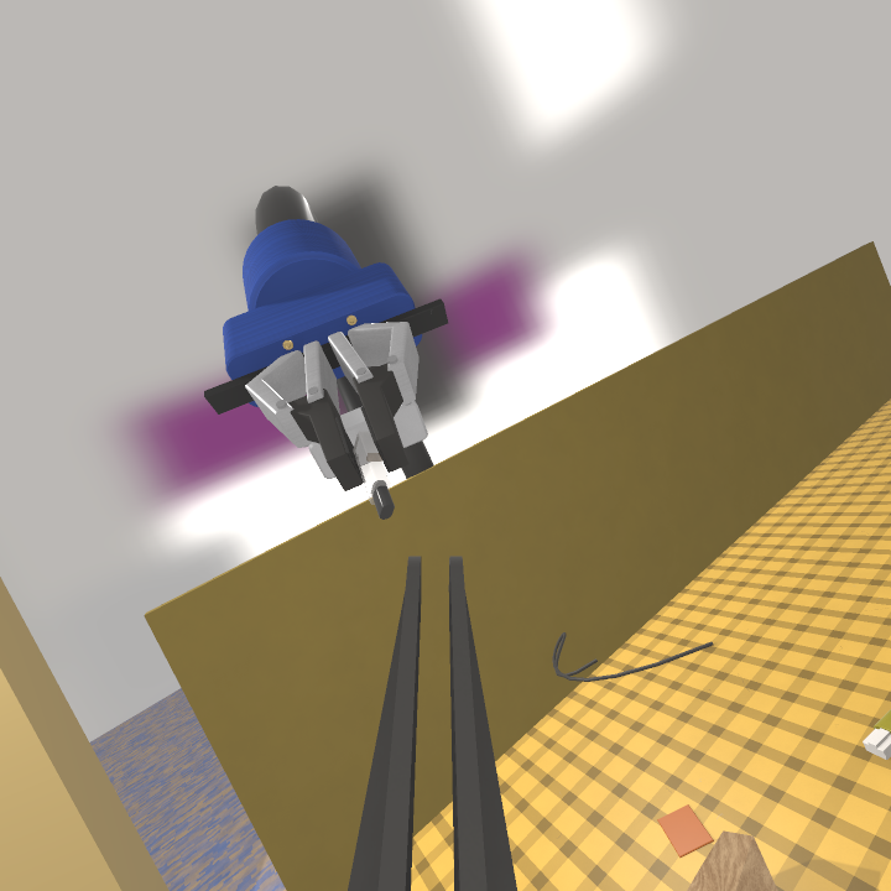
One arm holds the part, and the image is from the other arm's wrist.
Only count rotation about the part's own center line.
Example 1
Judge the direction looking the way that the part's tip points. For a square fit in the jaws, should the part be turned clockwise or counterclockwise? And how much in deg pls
Clockwise, 31.0°
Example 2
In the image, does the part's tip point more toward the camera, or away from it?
Toward
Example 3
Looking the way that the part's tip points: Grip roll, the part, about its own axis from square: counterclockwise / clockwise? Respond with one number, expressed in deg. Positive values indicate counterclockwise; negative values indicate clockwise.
31.0
